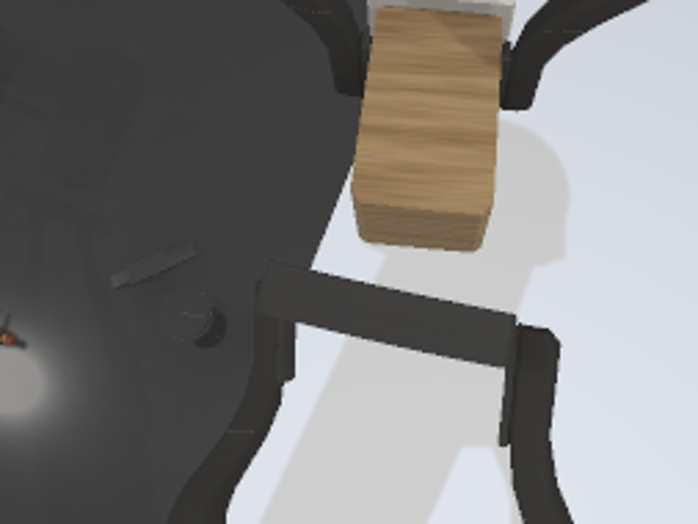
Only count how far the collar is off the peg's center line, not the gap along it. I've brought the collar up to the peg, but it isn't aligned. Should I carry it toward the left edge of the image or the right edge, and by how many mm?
The right edge, 3 mm
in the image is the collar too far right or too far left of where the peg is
too far left
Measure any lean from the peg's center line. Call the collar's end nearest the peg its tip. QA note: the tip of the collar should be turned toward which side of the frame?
Left
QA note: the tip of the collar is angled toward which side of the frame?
Right
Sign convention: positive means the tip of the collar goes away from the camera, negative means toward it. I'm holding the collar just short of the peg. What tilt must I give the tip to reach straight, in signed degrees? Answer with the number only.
12.2
